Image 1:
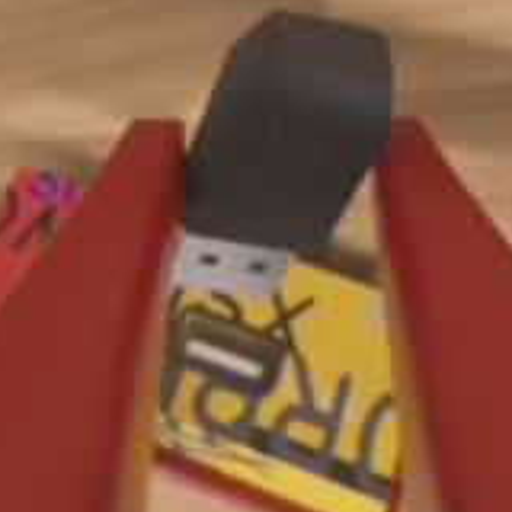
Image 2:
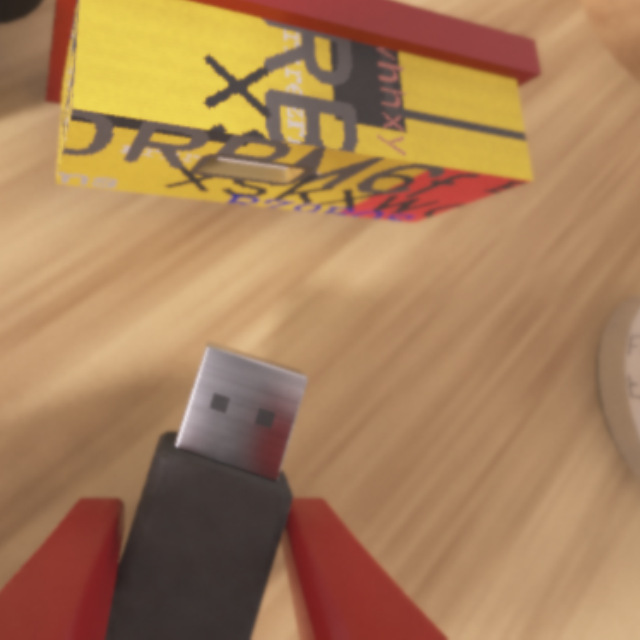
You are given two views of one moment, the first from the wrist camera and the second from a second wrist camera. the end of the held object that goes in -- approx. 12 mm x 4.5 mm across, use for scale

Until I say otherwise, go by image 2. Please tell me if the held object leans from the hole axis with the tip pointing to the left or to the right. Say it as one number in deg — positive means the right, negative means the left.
19
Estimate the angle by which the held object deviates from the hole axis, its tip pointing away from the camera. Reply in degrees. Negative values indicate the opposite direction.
-8
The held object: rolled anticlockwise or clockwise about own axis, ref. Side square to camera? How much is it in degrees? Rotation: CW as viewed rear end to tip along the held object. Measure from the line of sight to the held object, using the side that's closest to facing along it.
clockwise, 7 degrees
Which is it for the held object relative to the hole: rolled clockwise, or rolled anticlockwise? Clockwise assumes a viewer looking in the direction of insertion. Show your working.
Across its tip, its midline runs from x=206, y=341 to x=305, y=374
Matched to the hole, that would run from x=209, y=345 to x=299, y=369
So it's rolled about 19° anticlockwise
=> anticlockwise
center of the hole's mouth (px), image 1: x=226, y=349
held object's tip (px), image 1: x=218, y=273
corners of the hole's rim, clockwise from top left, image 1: x=187, y=310, x=280, y=346, x=266, y=389, x=171, y=352
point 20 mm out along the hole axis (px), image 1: x=219, y=285
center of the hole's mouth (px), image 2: x=251, y=170
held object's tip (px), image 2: x=255, y=357
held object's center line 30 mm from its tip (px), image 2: x=176, y=615
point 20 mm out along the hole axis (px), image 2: x=255, y=329
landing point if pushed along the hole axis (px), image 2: x=251, y=170
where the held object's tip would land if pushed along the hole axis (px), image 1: x=226, y=348
